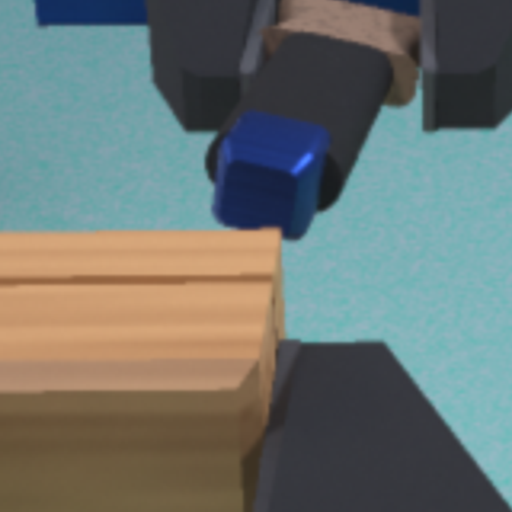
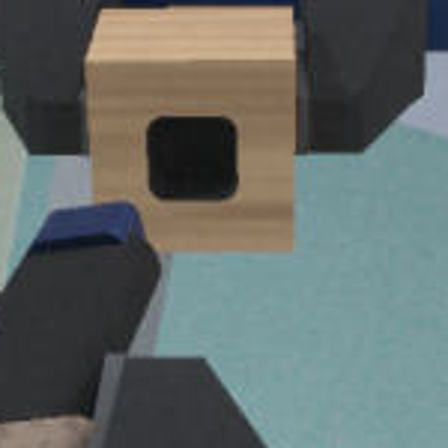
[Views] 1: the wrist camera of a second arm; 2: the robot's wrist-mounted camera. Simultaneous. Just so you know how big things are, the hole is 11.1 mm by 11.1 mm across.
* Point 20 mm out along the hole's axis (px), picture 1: (171, 263)
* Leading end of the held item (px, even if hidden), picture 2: (106, 238)
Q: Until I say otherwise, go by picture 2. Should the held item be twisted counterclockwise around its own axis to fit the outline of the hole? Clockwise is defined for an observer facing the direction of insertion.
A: No
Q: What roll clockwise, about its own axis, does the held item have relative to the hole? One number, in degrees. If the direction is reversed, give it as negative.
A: -11
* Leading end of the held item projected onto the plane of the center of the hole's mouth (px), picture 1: (230, 336)
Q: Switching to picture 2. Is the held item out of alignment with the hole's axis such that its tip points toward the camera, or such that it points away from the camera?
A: Toward
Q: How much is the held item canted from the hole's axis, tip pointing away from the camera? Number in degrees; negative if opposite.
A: -3
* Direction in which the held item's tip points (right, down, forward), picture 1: [-0.14, 0.43, -0.89]
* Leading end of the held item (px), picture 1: (258, 199)
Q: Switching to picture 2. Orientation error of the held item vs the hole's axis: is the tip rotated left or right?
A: Right
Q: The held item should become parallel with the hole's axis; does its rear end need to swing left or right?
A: Right
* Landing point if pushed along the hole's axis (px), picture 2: (128, 140)
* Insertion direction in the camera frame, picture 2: [0.02, -0.45, 0.89]
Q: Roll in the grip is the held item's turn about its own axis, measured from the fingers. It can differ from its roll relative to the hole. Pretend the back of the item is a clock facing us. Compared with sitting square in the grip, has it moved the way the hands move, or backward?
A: It has moved backward, 11°.
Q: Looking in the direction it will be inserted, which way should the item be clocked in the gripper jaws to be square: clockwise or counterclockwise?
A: Clockwise
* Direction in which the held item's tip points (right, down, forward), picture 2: [0.15, -0.47, 0.87]
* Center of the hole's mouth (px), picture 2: (192, 159)
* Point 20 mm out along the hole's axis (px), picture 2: (185, 224)
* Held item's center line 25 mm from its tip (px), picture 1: (305, 117)
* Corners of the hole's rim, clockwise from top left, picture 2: (145, 116), (237, 115), (238, 200), (148, 201)
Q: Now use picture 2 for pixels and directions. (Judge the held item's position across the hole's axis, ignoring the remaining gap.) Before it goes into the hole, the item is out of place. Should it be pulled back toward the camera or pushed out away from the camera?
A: Pushed out
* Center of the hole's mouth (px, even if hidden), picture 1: (142, 362)
